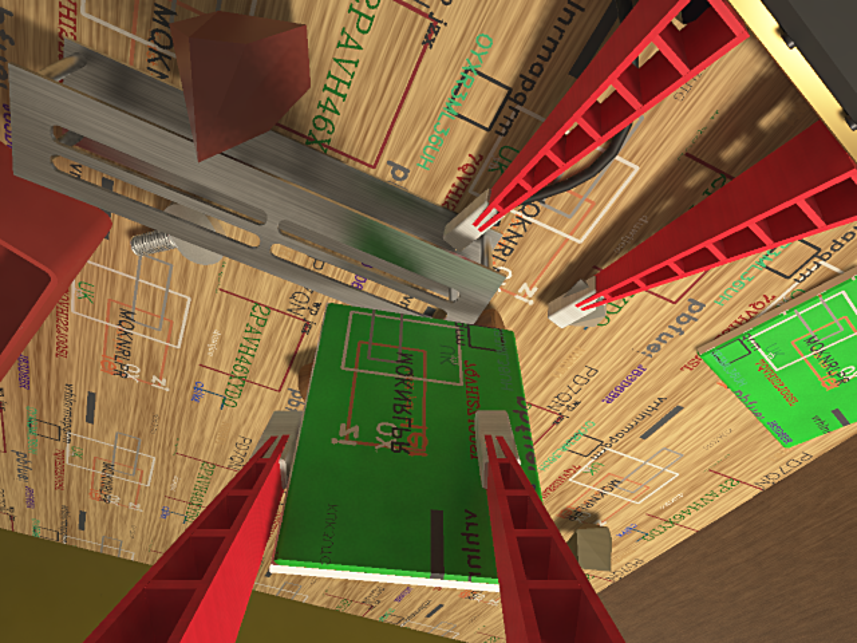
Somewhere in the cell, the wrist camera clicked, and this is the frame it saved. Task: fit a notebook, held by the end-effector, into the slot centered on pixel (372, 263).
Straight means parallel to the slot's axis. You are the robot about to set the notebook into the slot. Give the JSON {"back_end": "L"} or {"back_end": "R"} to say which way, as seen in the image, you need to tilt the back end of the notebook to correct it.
{"back_end": "L"}

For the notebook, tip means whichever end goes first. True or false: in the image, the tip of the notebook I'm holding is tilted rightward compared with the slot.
False

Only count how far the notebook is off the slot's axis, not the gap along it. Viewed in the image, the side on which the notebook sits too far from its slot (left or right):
Right

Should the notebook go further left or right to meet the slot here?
left

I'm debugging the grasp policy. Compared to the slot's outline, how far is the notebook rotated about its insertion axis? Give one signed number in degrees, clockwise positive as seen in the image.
-13°

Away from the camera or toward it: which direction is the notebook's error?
Away from the camera.

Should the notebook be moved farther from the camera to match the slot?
No

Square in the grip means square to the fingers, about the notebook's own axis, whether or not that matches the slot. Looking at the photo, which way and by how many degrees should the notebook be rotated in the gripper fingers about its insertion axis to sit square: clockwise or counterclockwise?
counterclockwise, 12°

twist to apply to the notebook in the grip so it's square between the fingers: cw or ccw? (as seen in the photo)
ccw
